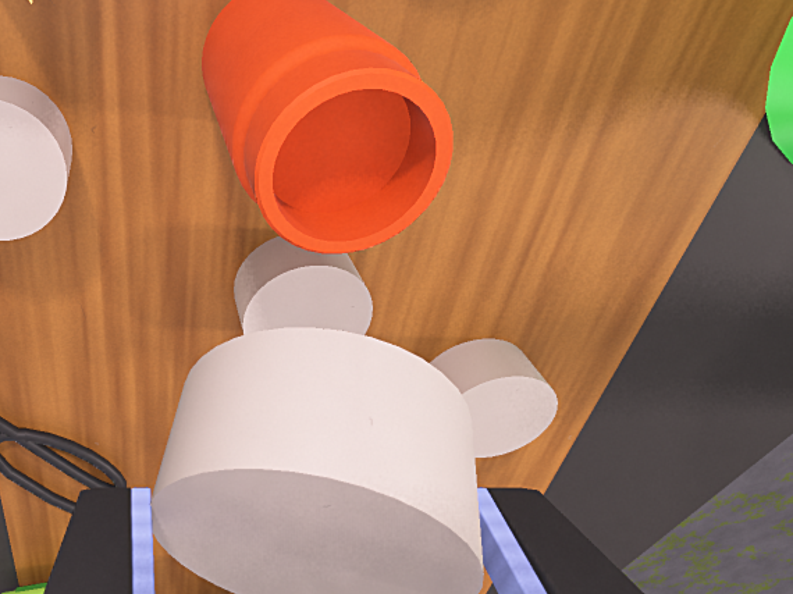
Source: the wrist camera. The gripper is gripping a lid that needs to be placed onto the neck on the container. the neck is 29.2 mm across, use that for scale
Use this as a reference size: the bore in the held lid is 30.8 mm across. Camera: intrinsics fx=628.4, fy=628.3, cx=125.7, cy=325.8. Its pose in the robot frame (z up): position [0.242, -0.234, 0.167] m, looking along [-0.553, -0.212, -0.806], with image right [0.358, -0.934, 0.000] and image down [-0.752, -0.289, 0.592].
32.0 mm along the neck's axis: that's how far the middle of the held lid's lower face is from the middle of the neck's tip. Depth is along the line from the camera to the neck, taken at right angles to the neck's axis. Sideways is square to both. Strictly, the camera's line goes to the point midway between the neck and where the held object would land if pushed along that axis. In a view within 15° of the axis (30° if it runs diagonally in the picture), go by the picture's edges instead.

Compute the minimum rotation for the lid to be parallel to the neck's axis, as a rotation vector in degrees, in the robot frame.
[11, 17, 0]

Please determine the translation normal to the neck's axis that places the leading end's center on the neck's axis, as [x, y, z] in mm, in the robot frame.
[22.3, -1.8, 0.0]

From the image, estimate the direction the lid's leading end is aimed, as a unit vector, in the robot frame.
[0.30, -0.19, -0.94]

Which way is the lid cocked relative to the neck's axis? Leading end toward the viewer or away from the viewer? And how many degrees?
Toward, 2 deg

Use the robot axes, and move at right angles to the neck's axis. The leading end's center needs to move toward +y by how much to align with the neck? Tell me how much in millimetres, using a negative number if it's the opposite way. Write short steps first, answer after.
Move to the right ≈ 18.8 mm, along [0.80, -0.60, 0.00]
Move away from the viewer ≈ -12.1 mm, along [-0.60, -0.80, 0.00]
y: 18.8 × -0.6 + -12.1 × -0.8 = -1.6 mm
So: -1.6

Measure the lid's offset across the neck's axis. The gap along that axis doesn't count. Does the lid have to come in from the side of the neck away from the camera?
Yes

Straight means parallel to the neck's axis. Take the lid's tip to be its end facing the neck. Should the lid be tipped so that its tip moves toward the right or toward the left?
Its tip should move toward the left.

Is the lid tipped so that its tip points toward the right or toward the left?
Its tip points toward the right.

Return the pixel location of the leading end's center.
[316, 419]

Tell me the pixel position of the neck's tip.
[353, 170]

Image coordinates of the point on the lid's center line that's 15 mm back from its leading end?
[304, 528]

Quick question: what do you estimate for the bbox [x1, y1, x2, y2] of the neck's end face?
[259, 73, 449, 252]

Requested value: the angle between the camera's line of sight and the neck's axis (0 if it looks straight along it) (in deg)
29 deg

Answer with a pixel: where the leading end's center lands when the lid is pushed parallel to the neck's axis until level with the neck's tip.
[270, 284]

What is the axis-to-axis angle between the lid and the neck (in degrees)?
21 deg
